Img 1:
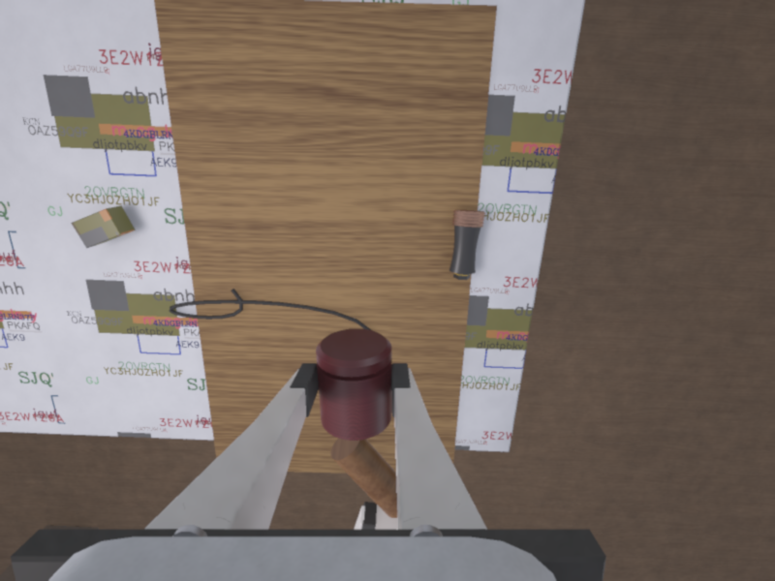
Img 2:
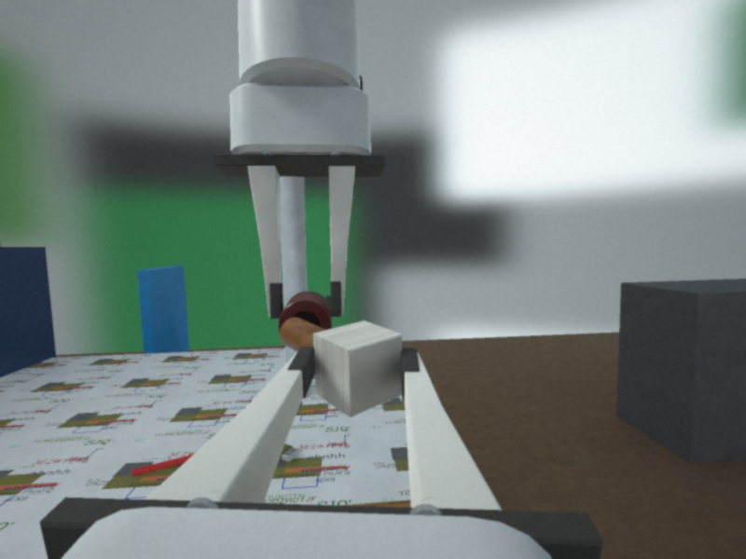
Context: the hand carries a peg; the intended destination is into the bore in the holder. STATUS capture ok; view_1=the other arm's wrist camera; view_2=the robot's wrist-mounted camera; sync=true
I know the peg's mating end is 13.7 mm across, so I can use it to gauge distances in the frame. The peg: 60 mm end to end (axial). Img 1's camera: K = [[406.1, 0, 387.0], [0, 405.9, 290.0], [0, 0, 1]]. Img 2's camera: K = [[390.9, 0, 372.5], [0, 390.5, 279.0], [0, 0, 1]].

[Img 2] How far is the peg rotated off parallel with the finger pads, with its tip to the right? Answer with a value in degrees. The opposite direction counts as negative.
-42
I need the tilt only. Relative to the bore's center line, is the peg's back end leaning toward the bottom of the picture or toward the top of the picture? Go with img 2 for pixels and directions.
down
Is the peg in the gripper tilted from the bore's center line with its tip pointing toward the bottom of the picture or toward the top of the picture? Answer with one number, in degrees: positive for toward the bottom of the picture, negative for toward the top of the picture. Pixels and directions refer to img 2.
-2
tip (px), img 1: (345,444)
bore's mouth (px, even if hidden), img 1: (356,416)
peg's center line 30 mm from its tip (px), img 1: (389,490)
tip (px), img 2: (293,332)
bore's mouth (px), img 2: (304,326)
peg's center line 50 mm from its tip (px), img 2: (359,365)
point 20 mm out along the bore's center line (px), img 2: (301,337)
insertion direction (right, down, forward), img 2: [-0.11, -0.13, 0.99]
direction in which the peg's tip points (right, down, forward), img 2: [-0.64, -0.14, 0.76]
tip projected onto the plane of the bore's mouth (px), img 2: (295,325)
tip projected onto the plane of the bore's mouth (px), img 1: (344,417)
